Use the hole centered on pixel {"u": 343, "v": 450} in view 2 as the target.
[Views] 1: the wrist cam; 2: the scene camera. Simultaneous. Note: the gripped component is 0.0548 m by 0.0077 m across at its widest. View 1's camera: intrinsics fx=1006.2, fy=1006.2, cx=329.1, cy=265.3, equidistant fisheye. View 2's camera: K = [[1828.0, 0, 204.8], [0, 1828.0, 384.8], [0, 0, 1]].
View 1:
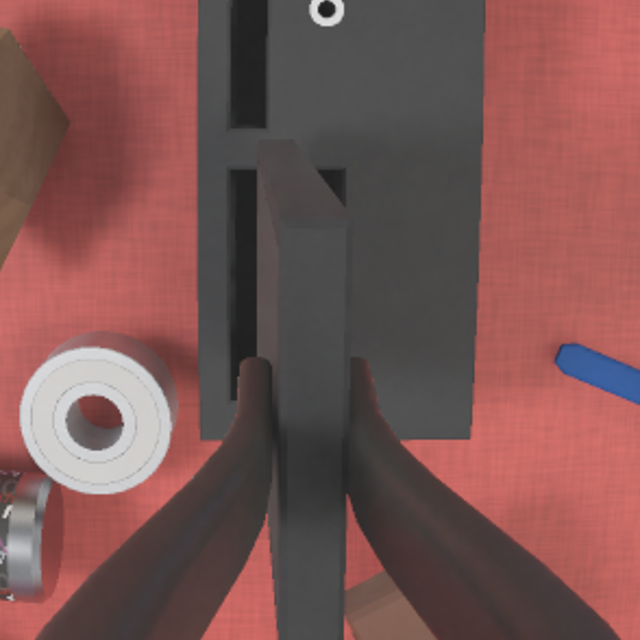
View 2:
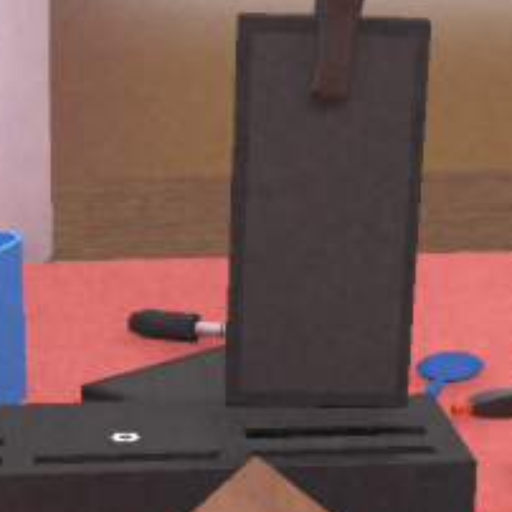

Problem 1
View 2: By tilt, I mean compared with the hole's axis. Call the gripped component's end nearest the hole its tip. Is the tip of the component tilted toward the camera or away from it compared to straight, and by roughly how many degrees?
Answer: Toward the camera, 3°
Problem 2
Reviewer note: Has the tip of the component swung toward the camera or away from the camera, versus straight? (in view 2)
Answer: The tip has swung 3° toward the camera.
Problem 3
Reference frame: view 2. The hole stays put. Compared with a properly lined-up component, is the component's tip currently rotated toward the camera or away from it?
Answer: The tip is rotated 3° toward the camera.
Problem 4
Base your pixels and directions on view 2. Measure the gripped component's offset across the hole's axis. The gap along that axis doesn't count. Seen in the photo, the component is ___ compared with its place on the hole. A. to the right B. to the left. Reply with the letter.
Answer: B
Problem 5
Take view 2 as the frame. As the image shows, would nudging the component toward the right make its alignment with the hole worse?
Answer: No
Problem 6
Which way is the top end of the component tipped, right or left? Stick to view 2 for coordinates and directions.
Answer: It's tipped right.
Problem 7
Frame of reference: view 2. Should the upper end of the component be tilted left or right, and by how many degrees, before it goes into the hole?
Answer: Left, 2 degrees
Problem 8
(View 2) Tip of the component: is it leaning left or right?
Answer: Left.
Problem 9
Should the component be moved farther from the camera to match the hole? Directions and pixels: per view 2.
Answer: No
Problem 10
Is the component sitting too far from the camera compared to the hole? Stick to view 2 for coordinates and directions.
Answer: Yes
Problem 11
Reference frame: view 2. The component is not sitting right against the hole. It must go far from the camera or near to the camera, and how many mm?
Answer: Near to the camera, by 5 mm.
